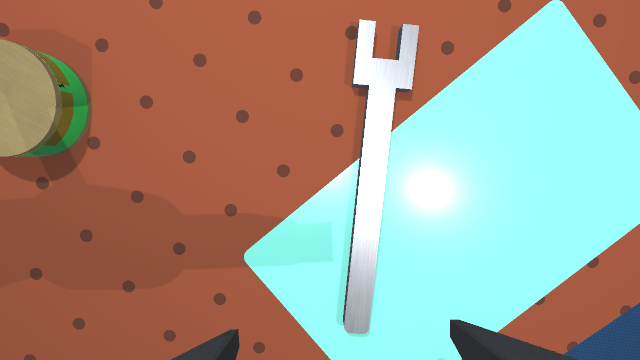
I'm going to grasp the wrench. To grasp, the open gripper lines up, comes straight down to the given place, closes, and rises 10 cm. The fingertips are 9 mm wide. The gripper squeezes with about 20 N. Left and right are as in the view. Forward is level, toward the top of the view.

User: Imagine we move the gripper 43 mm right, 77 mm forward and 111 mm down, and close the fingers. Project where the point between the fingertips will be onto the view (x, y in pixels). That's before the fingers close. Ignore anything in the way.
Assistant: [383, 169]

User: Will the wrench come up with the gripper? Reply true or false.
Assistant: true

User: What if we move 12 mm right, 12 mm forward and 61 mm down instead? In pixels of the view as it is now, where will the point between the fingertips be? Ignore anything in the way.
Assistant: [353, 265]

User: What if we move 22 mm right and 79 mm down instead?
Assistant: [364, 271]

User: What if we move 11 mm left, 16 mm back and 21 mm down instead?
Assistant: [322, 338]

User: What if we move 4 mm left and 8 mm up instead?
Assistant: [338, 343]

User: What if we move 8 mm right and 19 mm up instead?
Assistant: [365, 359]

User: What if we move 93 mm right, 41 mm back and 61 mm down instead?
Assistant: [463, 335]

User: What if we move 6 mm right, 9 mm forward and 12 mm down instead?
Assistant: [353, 304]
